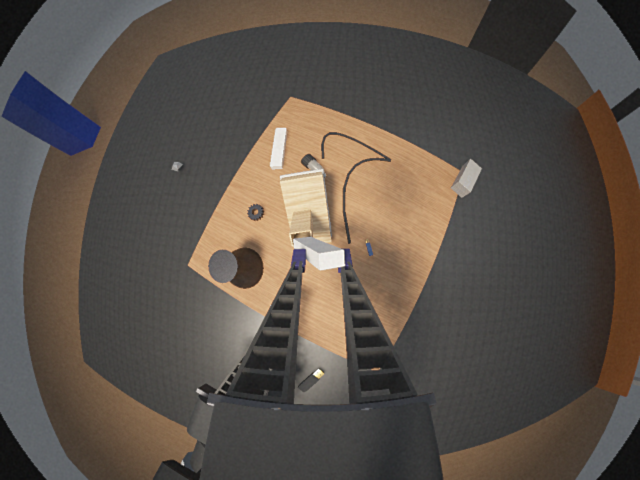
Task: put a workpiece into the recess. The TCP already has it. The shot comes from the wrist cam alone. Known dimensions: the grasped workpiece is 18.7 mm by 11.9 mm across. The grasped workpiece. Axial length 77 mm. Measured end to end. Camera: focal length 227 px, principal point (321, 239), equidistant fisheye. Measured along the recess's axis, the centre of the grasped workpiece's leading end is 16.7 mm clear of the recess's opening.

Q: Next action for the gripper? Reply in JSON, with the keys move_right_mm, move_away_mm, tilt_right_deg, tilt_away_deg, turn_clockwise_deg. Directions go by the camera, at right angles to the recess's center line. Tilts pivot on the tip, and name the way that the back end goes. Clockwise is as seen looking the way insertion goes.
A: {"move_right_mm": -2.0, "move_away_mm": 3.6, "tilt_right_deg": -16, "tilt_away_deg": 23, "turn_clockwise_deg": -8}
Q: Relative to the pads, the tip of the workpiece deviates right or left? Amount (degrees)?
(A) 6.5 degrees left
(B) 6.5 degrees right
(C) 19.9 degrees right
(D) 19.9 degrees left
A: D
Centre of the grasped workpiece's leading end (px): (302, 243)
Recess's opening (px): (301, 238)
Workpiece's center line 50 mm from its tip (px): (319, 252)
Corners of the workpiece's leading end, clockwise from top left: (293, 238), (311, 236), (312, 247), (294, 250)
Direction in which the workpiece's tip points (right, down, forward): [-0.34, -0.13, 0.93]
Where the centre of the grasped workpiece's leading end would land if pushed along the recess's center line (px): (303, 235)
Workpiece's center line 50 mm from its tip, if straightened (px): (301, 274)
